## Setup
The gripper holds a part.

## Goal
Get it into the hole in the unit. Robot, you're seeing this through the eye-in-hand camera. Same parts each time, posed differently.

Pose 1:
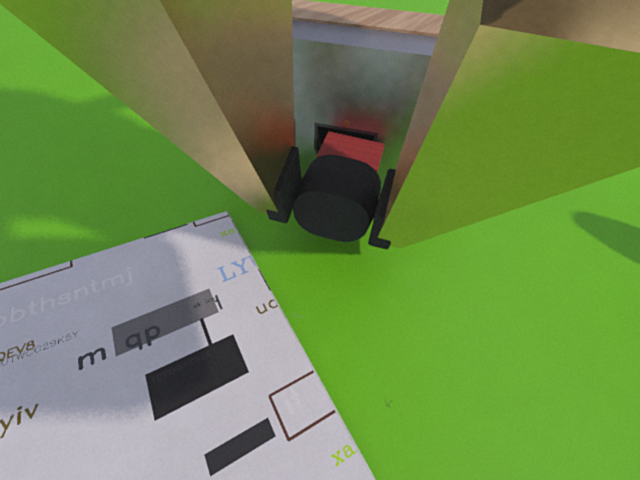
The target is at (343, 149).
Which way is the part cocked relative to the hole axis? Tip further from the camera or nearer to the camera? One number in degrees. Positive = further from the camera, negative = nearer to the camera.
0
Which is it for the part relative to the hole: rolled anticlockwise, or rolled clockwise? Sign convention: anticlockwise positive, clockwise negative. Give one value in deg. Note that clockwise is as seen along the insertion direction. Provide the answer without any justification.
-3
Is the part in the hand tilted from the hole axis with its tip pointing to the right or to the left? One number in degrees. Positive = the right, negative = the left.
0
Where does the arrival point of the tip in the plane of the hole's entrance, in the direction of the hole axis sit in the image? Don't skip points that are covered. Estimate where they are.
(354, 152)
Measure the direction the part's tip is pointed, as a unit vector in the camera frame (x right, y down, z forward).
[0.26, -0.68, 0.69]

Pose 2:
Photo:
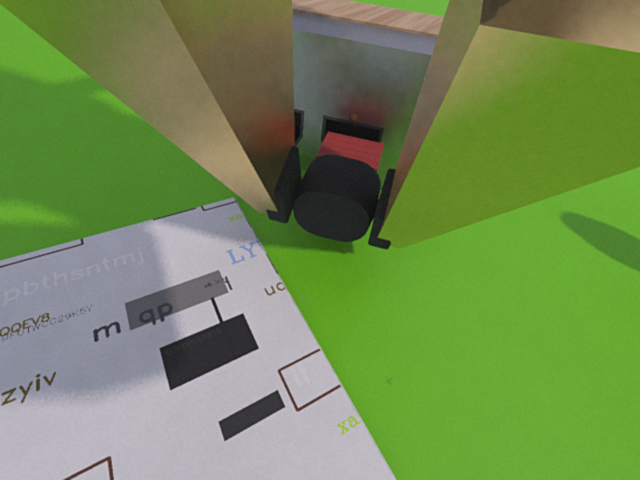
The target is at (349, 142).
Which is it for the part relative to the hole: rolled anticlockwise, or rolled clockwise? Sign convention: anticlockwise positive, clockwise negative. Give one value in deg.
0
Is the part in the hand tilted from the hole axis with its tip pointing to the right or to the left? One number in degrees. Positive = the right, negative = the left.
-1
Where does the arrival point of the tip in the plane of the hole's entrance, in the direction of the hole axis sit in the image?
(356, 144)
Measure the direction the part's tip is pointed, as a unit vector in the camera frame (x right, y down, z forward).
[0.25, -0.68, 0.69]

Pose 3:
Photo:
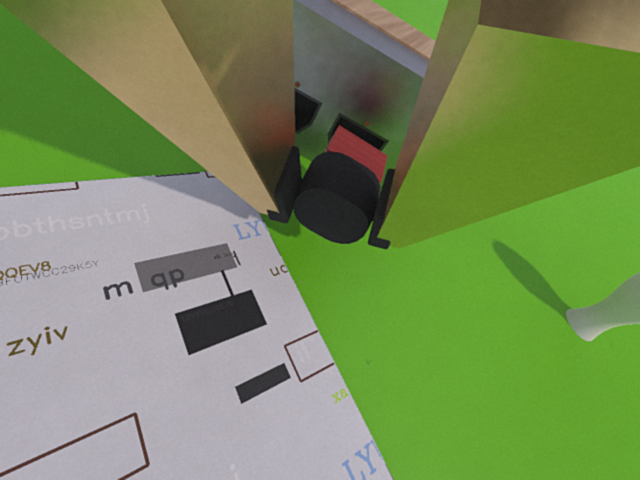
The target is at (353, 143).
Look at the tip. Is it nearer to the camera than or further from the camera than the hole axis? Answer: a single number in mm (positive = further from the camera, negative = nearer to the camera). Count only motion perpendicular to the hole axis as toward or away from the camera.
-5.6
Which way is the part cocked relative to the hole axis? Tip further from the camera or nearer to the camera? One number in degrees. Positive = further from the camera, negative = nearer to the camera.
1
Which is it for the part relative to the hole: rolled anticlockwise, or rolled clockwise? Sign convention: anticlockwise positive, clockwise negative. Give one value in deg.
-2
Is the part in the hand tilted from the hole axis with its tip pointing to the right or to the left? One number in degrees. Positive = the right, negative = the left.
2
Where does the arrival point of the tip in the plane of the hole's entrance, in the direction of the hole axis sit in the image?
(359, 132)
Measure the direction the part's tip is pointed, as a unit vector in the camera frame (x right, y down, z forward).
[0.26, -0.68, 0.69]

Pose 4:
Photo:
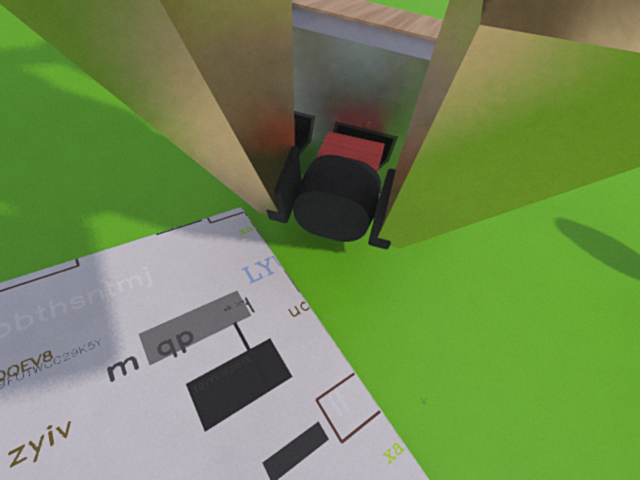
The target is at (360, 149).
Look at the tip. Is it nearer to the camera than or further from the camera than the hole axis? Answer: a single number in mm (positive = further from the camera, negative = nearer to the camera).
0.5
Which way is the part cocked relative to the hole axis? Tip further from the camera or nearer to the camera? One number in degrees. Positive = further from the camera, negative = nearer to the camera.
1
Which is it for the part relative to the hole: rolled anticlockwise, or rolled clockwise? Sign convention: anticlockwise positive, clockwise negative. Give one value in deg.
4
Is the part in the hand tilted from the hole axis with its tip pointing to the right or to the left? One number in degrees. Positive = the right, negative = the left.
5
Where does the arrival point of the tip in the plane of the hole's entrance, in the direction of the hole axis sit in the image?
(354, 149)
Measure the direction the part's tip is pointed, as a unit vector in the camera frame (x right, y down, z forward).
[0.26, -0.68, 0.69]

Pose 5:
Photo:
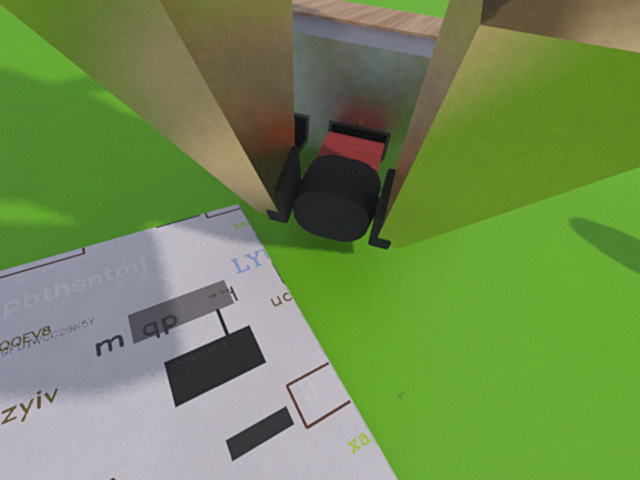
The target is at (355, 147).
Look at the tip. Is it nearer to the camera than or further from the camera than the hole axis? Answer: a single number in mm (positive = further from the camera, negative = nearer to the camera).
0.0
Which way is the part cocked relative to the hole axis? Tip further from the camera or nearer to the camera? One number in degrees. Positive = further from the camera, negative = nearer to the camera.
0
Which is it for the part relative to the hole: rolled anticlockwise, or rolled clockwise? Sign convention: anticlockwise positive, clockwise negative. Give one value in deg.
0
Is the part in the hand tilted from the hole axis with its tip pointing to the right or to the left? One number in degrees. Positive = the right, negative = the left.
0
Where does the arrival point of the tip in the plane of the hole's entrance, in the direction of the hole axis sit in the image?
(355, 147)
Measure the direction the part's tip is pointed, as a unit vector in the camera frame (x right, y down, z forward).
[0.26, -0.68, 0.69]

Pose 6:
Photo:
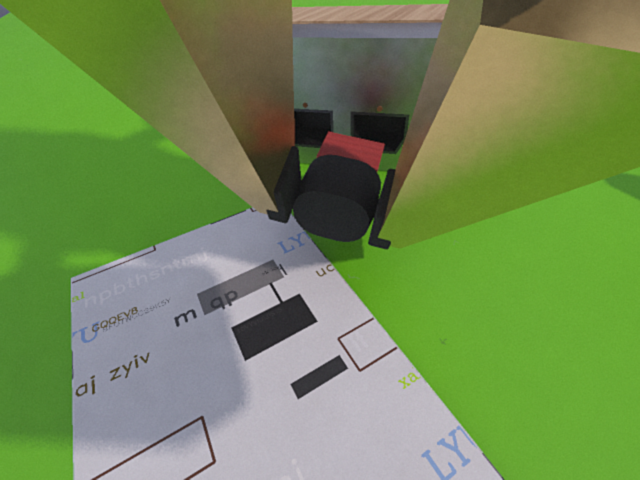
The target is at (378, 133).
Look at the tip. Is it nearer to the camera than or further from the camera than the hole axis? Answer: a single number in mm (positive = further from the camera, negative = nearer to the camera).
-0.2
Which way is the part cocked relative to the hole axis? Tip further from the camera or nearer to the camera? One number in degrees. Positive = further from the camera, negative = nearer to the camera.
0
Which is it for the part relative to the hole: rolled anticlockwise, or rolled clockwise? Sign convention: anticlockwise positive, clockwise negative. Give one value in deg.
-9
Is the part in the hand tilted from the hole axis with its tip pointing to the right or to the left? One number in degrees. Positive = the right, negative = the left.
0
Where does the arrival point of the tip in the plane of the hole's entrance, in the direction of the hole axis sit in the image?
(362, 128)
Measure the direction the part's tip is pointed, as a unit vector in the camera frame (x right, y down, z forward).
[0.26, -0.68, 0.69]

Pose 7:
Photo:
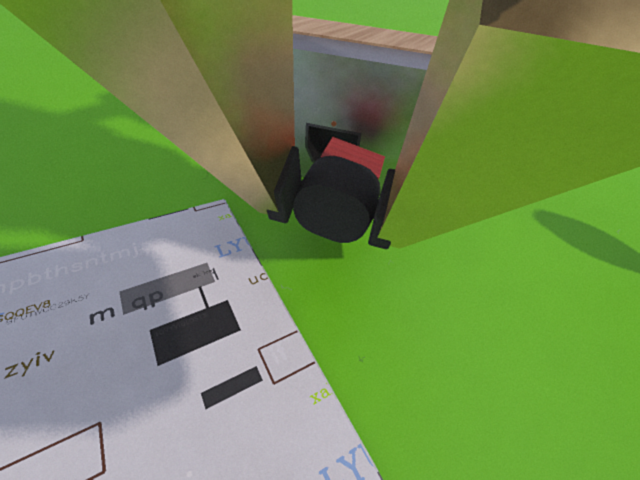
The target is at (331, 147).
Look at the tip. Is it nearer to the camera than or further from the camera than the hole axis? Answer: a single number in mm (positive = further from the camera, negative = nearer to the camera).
-5.5
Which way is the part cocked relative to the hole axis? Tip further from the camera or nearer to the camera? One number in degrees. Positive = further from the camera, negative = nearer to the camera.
4
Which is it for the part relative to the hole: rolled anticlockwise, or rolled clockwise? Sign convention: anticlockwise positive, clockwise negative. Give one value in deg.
-10
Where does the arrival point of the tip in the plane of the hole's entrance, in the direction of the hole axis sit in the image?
(359, 146)
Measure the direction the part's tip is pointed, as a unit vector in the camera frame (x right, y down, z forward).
[0.26, -0.58, 0.77]

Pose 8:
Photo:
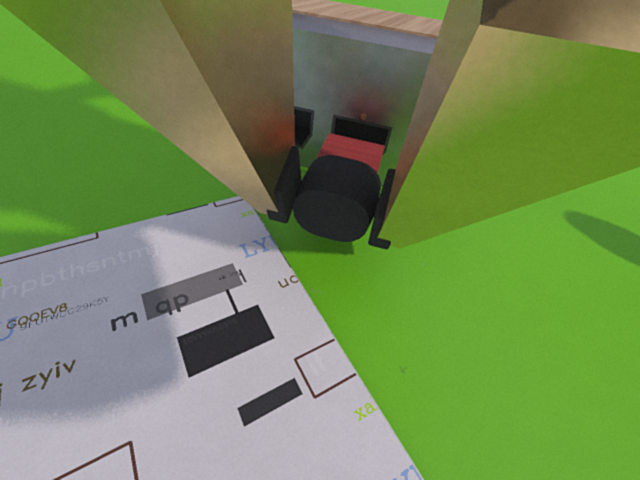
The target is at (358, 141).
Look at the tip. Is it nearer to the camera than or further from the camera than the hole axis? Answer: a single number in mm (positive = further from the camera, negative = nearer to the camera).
0.0
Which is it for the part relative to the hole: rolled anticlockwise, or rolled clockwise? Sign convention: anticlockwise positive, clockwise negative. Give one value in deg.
0
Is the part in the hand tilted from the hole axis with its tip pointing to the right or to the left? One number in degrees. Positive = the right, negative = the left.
0
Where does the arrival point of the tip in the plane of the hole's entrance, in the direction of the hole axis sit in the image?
(359, 141)
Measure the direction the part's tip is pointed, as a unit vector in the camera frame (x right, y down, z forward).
[0.26, -0.66, 0.71]
